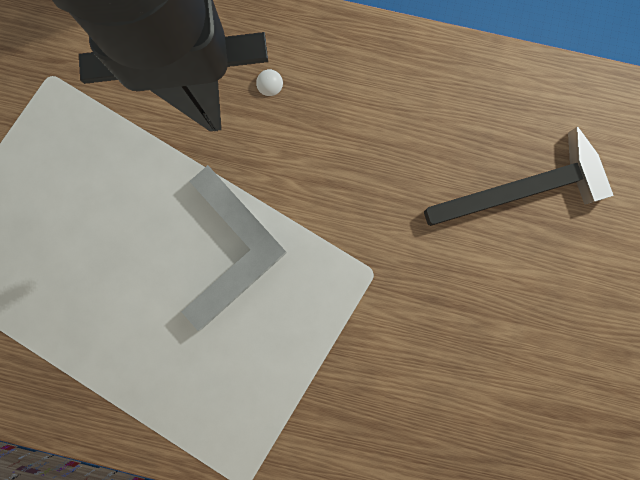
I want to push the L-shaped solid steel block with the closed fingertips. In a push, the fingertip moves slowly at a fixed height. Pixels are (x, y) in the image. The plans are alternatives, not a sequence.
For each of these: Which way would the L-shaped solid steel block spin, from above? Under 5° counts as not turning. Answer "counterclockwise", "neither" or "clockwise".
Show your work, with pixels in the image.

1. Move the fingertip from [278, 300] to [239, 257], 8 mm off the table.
Center of mass: [233, 248]
Looking along the push, its line passes 1 mm left of the center of mass.
That leaves almost no lever to turn it.
Answer: neither

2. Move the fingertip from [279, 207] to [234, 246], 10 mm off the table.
Center of mass: [233, 248]
The line of the push goes through the center of mass.
That leaves almost no lever to turn it.
Answer: neither

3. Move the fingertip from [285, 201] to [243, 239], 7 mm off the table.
Center of mass: [233, 248]
Looking along the push, its line passes 1 mm right of the center of mass.
That leaves almost no lever to turn it.
Answer: neither
